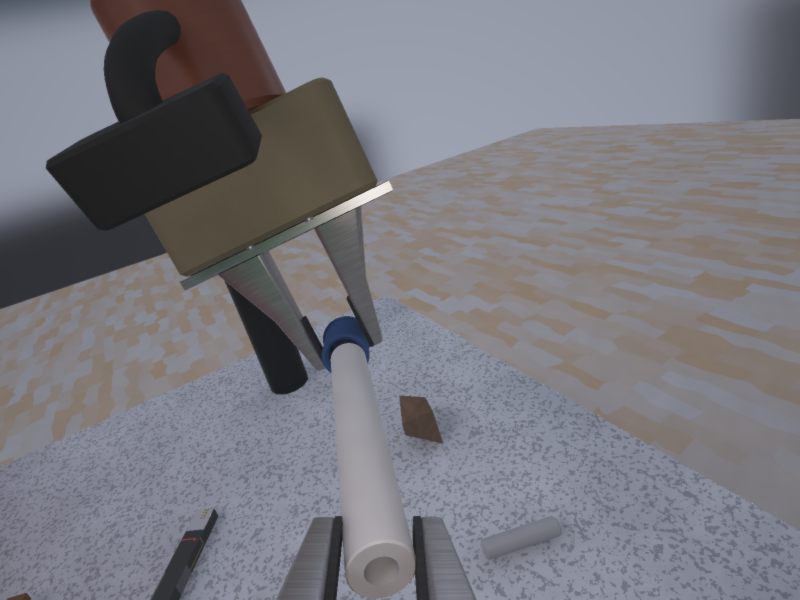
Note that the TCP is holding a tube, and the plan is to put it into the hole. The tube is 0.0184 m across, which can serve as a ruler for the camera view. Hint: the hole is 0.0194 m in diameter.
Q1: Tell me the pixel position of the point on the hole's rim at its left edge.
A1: (328, 354)

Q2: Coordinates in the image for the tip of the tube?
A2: (348, 359)

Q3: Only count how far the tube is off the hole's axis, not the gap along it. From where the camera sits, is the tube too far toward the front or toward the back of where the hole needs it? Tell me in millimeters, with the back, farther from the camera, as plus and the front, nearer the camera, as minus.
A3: -5.0 mm

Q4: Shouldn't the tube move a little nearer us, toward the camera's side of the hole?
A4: No

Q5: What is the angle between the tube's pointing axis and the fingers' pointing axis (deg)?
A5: 9

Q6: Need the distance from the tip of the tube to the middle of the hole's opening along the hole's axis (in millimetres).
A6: 16.3

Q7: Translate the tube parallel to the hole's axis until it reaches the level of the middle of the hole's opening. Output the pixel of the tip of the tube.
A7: (349, 348)

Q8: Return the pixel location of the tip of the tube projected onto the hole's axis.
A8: (344, 368)

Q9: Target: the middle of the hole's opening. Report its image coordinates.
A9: (345, 356)

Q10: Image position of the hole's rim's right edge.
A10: (362, 357)

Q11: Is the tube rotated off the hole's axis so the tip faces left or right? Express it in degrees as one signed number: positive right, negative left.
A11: -5

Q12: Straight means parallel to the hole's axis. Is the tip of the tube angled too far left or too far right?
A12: Too far left

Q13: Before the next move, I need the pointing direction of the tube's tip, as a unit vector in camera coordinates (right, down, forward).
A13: [-0.17, -0.28, 0.95]

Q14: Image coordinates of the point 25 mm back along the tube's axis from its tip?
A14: (351, 380)

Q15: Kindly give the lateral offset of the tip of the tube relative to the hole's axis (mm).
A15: 5.2
